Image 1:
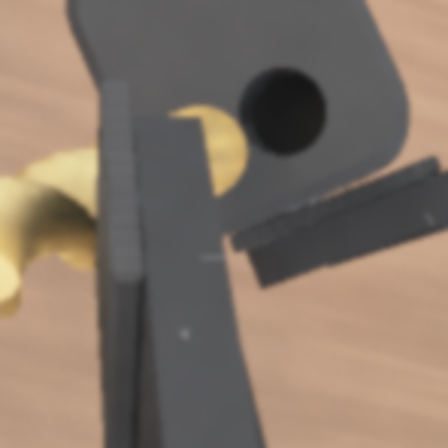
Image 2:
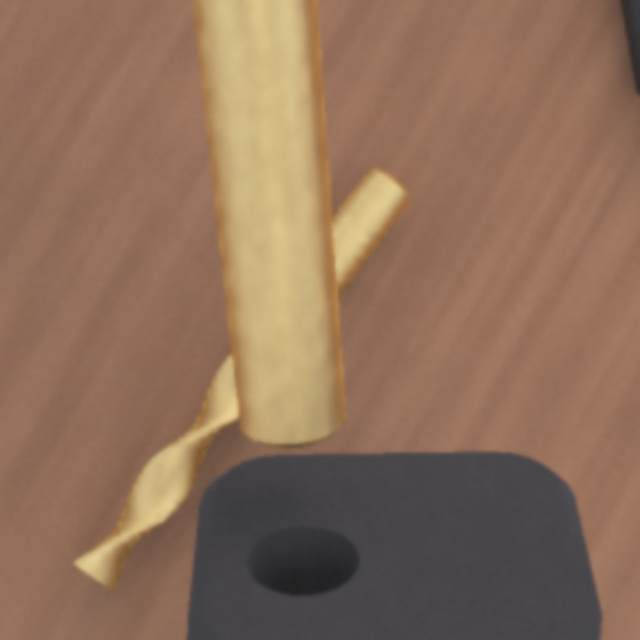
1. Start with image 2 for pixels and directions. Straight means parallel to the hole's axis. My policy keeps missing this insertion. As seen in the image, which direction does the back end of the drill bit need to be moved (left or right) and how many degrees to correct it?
Right, 3 degrees

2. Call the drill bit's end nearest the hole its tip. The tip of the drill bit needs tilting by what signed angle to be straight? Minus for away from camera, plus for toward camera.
-7°

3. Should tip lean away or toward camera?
away

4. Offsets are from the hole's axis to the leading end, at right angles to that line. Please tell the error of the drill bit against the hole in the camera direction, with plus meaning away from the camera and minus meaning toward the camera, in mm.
+8.5 mm
